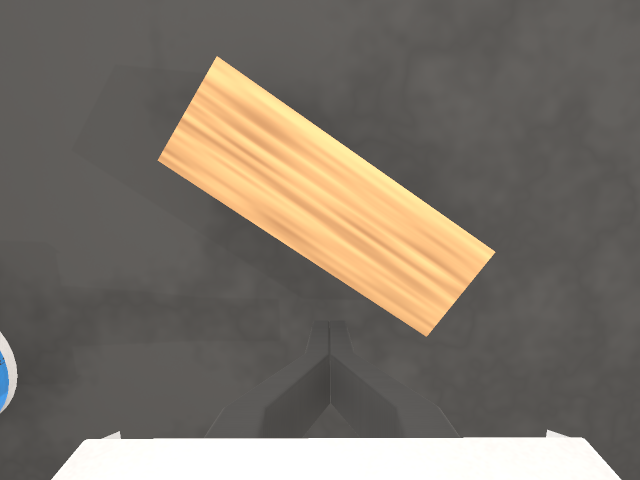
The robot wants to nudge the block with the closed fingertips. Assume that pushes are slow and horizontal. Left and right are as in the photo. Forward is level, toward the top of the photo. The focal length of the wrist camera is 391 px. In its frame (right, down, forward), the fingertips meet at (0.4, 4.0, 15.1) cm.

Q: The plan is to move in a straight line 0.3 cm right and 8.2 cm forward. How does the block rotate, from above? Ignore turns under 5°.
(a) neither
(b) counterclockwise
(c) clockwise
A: b
